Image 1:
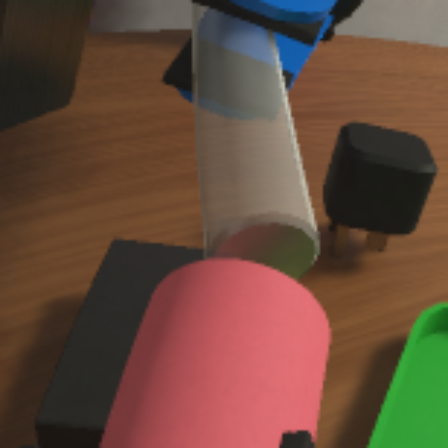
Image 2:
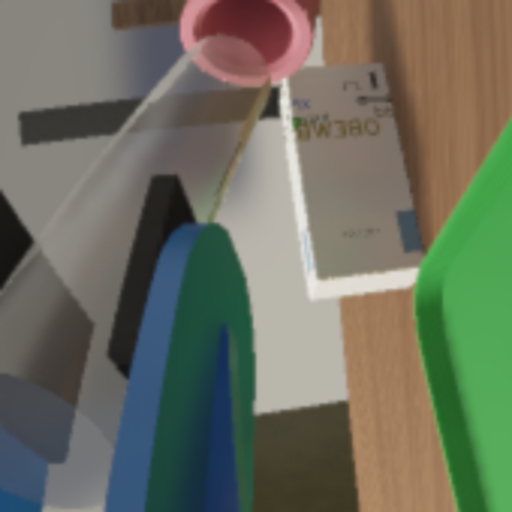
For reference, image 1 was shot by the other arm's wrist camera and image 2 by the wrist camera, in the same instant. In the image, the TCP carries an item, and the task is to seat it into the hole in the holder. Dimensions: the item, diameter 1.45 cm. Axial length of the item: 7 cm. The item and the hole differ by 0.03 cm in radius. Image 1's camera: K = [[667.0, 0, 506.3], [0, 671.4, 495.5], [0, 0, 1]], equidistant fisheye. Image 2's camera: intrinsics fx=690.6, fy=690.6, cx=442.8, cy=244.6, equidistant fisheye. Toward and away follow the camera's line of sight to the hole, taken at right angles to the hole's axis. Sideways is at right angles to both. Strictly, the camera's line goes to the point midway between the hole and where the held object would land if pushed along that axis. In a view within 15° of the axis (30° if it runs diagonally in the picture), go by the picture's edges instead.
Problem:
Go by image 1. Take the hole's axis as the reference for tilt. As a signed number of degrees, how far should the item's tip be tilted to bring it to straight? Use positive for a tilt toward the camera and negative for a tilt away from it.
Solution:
+2°
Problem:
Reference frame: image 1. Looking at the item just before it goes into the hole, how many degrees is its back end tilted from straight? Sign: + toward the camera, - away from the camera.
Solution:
+2°
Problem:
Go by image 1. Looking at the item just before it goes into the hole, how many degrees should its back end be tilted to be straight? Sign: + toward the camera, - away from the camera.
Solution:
-2°
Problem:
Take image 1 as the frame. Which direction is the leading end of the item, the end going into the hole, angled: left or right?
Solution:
right
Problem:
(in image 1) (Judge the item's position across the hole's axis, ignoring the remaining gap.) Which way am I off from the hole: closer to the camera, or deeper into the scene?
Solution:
Closer to the camera.
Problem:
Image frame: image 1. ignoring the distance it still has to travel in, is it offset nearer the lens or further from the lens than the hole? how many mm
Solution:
nearer the lens, 1.8 mm
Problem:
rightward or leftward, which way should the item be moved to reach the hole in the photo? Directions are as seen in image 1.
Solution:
leftward
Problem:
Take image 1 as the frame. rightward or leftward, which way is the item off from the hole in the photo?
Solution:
rightward
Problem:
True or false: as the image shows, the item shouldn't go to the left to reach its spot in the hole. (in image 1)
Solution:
False
